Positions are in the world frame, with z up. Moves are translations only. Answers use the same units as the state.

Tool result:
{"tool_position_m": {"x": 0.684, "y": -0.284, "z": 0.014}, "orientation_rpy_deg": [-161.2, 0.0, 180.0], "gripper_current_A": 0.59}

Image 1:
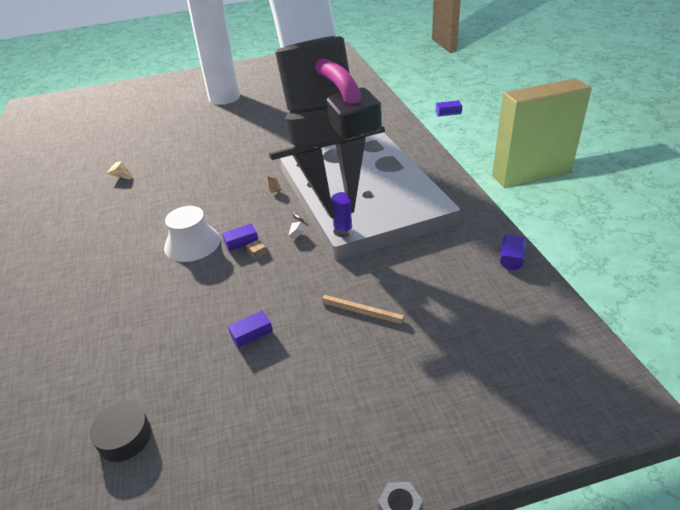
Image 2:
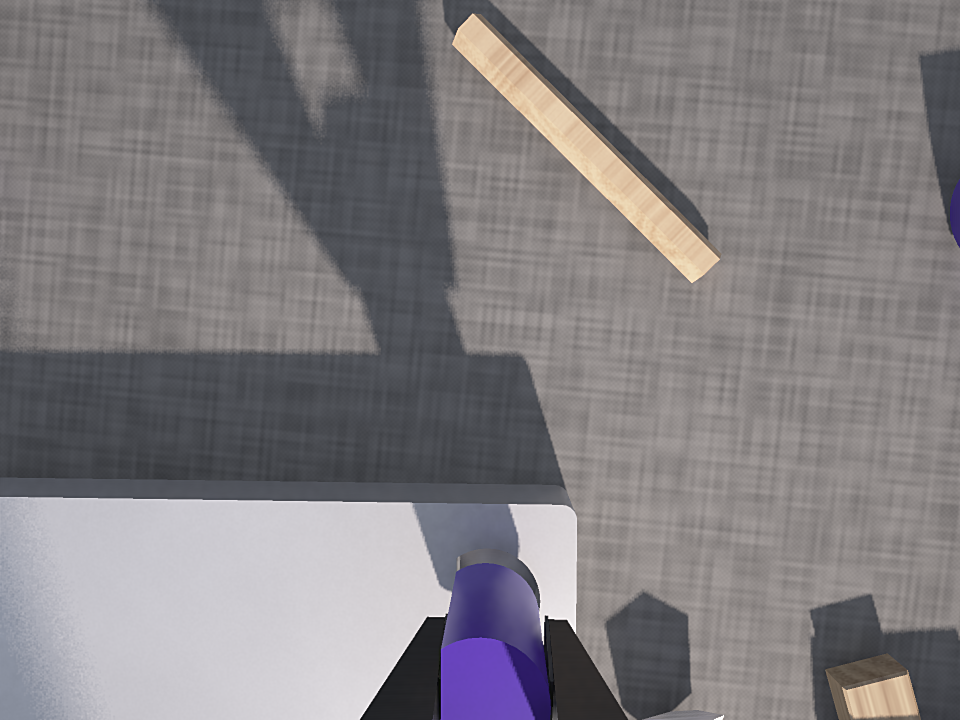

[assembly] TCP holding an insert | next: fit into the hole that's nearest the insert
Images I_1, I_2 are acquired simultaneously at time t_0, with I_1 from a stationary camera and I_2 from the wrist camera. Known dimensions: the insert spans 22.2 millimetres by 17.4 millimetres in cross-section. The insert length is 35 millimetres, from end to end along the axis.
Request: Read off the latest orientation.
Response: [-161.2, 0.0, 180.0]
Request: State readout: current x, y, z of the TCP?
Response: {"x": 0.684, "y": -0.284, "z": 0.014}
